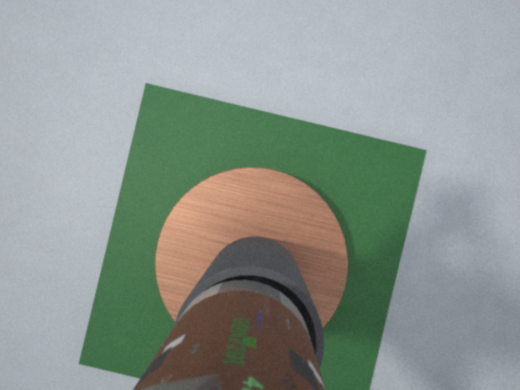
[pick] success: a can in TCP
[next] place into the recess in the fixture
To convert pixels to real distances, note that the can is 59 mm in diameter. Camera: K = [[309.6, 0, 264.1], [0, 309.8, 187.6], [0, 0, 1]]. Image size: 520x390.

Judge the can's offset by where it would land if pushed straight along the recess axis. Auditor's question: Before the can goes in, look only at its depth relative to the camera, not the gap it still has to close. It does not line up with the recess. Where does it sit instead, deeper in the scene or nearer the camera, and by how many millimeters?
Deeper in the scene, 0.8 mm

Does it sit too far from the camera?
Yes.

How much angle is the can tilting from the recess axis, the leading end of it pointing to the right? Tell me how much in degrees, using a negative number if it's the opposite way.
0

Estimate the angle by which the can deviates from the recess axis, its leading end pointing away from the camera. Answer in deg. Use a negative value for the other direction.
0
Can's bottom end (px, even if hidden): (242,346)
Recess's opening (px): (248,343)
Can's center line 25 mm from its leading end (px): (236,381)
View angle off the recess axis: 27°
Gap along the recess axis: 0.12 cm
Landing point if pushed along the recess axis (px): (242,344)
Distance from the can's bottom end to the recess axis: 0.26 cm
